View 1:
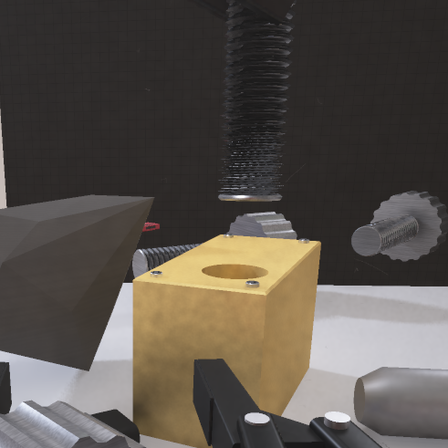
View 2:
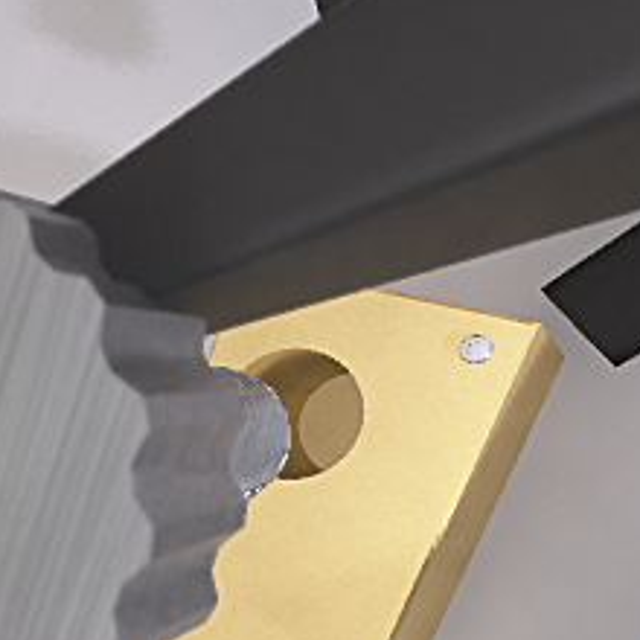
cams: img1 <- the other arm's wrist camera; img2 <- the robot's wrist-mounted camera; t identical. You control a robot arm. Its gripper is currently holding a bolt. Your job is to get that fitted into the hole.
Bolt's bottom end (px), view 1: (249, 199)
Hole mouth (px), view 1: (234, 271)
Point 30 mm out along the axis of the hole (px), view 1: (239, 173)
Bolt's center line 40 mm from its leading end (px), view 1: (257, 61)
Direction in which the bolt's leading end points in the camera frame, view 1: [0.00, 0.97, 0.25]
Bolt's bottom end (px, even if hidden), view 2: (219, 436)
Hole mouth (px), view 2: (289, 414)
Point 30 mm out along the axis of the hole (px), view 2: (227, 403)
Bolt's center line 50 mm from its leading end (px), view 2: (59, 457)
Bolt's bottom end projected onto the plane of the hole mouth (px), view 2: (264, 440)
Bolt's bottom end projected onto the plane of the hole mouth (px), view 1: (245, 268)

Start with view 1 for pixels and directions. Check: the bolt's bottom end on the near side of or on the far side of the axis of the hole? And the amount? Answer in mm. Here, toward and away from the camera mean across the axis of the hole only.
Far side, 4.3 mm

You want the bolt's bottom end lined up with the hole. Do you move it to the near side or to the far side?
Near side

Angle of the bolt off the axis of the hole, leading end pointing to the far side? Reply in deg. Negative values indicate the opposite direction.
-4

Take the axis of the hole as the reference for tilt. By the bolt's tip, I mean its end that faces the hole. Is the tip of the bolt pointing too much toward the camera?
Yes
